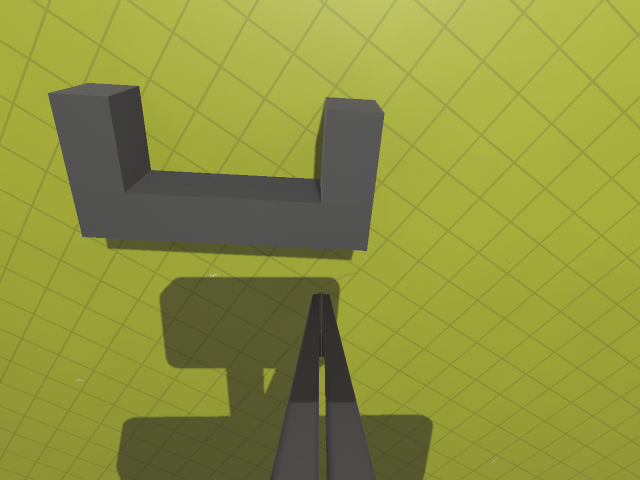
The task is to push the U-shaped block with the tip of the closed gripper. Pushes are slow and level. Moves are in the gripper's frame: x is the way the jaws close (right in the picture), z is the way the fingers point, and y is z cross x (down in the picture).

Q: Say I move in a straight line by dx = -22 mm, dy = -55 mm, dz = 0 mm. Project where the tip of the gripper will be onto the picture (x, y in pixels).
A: [254, 169]

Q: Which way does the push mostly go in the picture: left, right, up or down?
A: up

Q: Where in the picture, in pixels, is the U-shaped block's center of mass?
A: [230, 184]

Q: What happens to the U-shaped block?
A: It slides, and turns counterclockwise by about 20° (seen from above).
